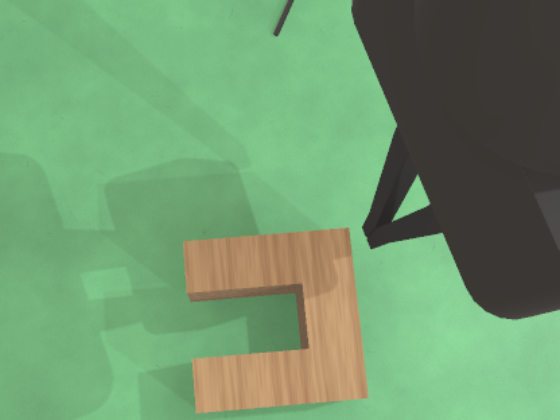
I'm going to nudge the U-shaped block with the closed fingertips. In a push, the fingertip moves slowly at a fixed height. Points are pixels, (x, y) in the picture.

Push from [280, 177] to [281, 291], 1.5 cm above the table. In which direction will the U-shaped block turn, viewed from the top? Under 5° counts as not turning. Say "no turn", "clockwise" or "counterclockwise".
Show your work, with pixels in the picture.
In the picture, it goes mostly down.
The center of mass is at [280, 321].
The push's line passes through the center of mass.
Pushing down, through the center of mass, slides it with almost no turn.
Answer: no turn
